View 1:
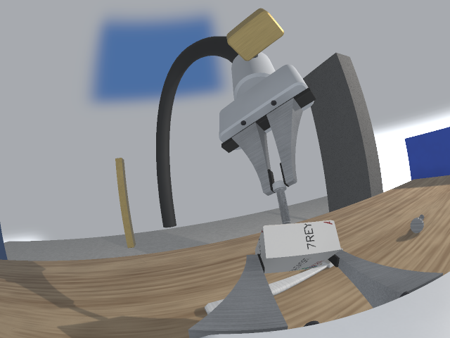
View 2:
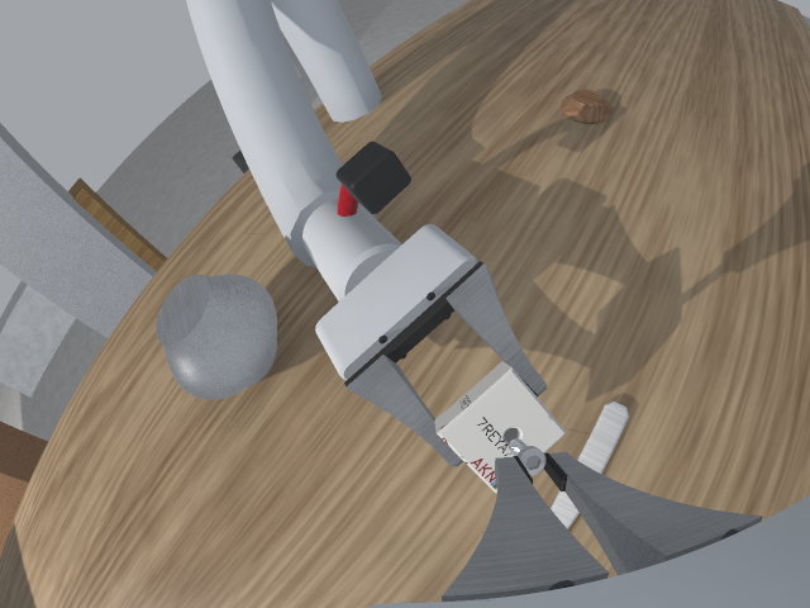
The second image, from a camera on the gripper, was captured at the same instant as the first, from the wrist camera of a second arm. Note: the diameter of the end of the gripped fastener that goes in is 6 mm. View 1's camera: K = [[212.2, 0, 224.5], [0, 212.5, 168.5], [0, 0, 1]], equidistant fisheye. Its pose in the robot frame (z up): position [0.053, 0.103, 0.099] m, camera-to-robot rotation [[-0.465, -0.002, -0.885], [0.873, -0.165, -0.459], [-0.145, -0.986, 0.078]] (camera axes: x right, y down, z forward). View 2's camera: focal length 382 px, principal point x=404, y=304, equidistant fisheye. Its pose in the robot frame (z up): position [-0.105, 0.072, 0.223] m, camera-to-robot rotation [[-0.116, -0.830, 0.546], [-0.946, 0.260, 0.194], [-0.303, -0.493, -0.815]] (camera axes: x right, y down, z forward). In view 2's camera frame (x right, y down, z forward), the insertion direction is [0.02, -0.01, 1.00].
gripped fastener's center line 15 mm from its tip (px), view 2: x=524, y=453
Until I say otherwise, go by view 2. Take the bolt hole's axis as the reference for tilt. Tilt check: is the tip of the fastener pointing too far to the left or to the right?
right
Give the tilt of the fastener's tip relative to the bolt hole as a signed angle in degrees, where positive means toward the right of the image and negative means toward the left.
+3°
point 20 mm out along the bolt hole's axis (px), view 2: x=525, y=454
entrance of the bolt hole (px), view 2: x=512, y=436
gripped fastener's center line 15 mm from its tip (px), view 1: x=282, y=201
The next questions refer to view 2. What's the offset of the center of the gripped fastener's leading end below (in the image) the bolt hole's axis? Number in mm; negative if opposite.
0
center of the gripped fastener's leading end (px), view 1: x=286, y=222
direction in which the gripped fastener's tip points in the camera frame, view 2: [0.08, 0.16, 0.98]
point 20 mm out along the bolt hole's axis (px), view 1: x=282, y=210
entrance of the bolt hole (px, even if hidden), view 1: x=286, y=237
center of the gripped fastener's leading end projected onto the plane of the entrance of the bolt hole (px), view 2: x=509, y=436
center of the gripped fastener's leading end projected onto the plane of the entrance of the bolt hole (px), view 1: x=288, y=237
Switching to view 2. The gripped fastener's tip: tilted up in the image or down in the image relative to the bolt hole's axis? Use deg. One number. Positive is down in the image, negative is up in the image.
10
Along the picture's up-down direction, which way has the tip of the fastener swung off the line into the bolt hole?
Downward
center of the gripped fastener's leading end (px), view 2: x=515, y=445
